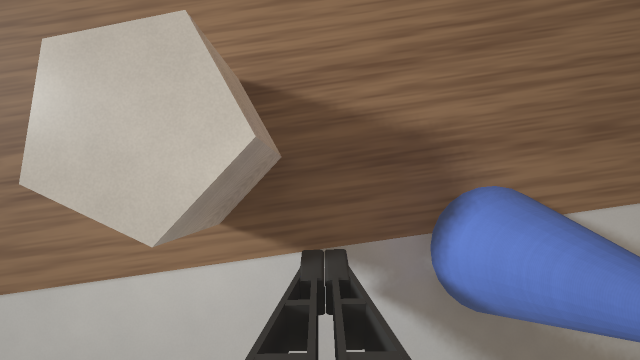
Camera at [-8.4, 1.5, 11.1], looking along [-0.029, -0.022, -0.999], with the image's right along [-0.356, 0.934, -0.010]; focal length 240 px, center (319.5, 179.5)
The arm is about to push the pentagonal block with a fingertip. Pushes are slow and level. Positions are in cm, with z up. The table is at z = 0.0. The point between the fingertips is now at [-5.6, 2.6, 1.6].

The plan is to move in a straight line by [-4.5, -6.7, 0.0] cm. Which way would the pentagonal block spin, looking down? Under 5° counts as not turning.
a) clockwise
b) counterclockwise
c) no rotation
b

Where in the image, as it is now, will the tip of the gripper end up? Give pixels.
[210, 100]

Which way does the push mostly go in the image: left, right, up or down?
up
